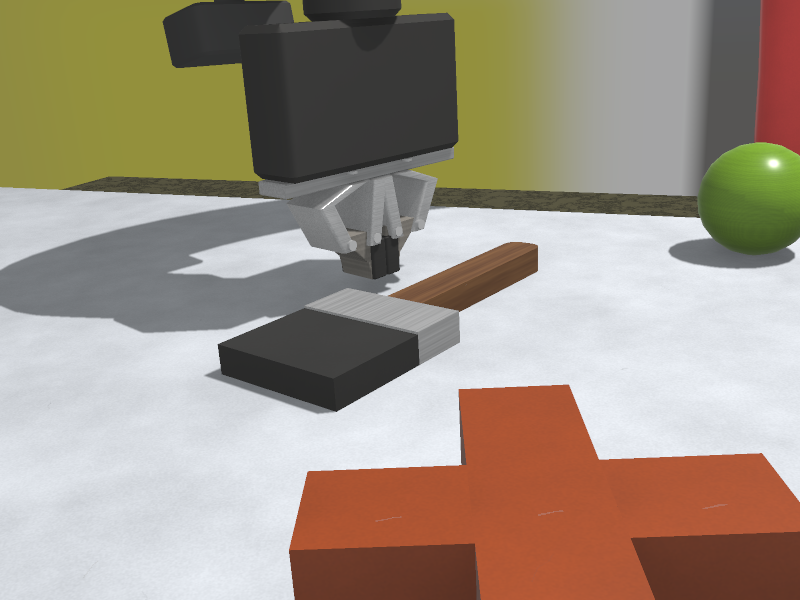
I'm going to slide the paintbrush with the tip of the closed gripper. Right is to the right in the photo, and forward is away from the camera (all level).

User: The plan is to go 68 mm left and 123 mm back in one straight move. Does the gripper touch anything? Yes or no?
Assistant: Yes
